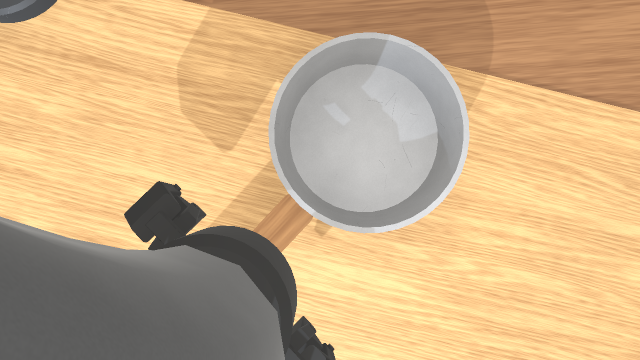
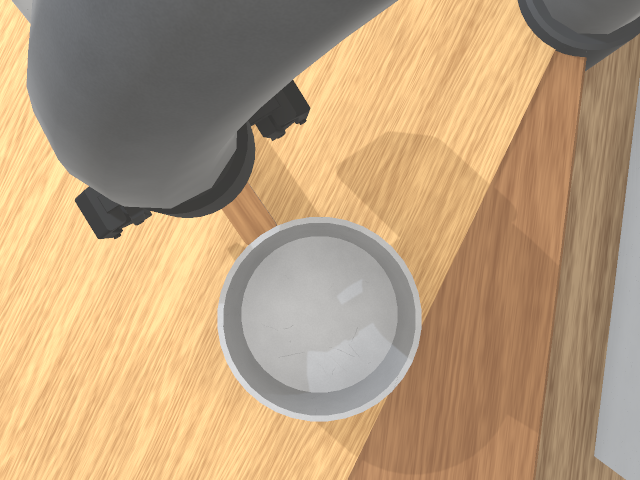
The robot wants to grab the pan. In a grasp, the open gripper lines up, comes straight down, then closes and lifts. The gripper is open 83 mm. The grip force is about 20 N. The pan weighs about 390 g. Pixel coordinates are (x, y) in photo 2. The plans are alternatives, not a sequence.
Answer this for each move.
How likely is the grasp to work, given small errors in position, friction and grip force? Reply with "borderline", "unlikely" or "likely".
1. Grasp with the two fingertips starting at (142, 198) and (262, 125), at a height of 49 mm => unlikely
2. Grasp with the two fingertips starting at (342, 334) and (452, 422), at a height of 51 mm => unlikely
